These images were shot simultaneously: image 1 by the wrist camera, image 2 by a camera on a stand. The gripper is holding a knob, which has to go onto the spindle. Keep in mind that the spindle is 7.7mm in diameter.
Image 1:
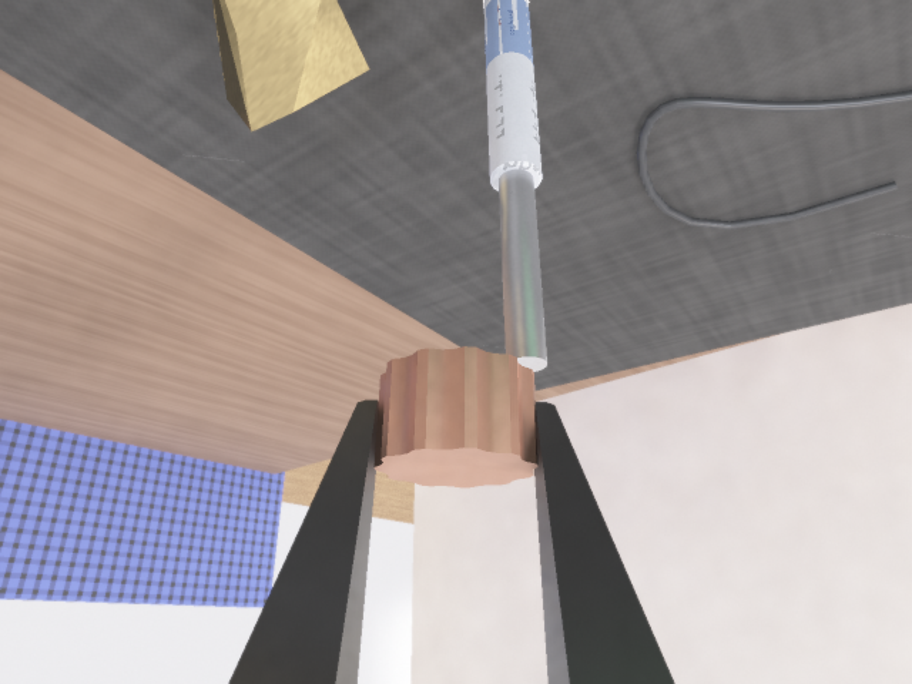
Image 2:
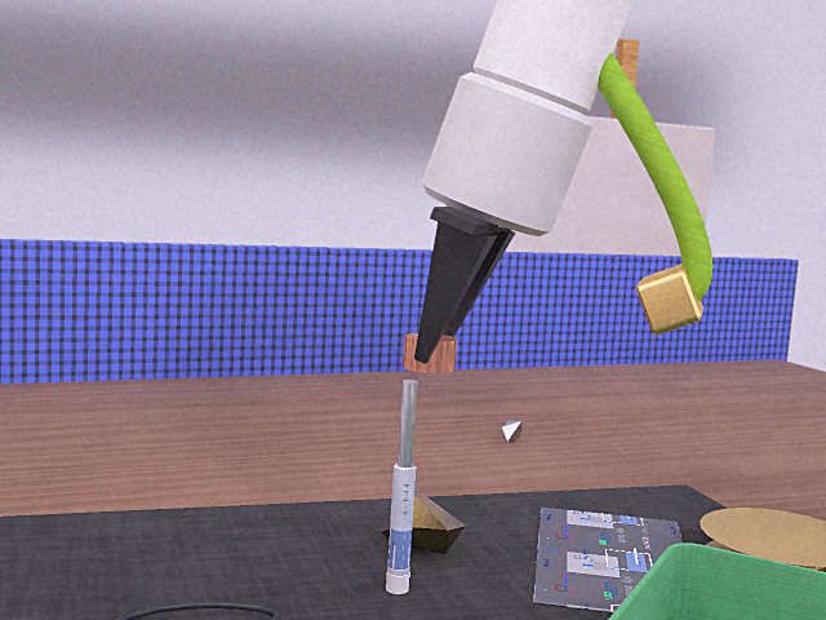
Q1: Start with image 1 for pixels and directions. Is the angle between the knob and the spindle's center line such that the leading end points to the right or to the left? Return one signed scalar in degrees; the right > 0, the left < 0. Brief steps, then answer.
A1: Leading end at [457, 378]
10 mm back along its center line: [456, 432]
If it were straight, that would be at [457, 432]
The difference has a component of 0.9 px to the left
At about 5.85 px/mm, that's 0.9 / 5.85 = 0.2 mm
Its back end leans asin(0.2 / 10) = 1° that way, so its leading end points to the right
Answer: 1

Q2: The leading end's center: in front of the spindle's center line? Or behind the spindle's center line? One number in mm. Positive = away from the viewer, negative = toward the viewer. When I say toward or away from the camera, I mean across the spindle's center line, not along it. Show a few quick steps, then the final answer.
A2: Image 1: leading end at [457, 378], spindle at [526, 365]
Image 2: leading end at [428, 368], spindle at [410, 381]
Let g be the gap along the axis, d the offset away from image 1's camera, and s the offset to the right in image 1
s ≈ -12.7 mm
In image 1 it looks 1.7 mm out along the axis: 0.92 g + 0.39 d + 0.02 s = 1.7
In image 2 it looks 9.1 mm across the axis (right is positive): -0.98 d - 0.22 s = 9.1
Solving: g = 4.9 mm, d = -6.4 mm
Answer: -6.4

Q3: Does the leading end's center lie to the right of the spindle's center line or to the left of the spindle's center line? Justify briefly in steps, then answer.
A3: Leading end at [457, 378], spindle at [526, 365]
Gap along the axis ≈ 4.9 mm
Pushed straight on, it lands at [457, 353]
Its miss has a component of 69.1 px to the left
Scale that way ≈ 5.42 px/mm
Offset = 69.1 / 5.42 = 12.7 mm
Answer: Left
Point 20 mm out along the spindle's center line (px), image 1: [532, 470]
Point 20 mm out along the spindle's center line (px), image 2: [412, 342]
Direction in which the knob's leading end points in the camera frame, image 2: [-0.07, 0.99, 0.13]
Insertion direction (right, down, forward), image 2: [-0.06, 0.99, 0.14]
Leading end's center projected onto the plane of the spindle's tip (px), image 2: [428, 378]

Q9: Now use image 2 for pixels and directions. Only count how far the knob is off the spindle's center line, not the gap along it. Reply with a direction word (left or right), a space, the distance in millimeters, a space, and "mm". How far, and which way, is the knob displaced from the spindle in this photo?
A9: right 9.0 mm

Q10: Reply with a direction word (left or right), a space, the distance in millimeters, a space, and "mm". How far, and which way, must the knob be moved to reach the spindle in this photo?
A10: left 9.0 mm
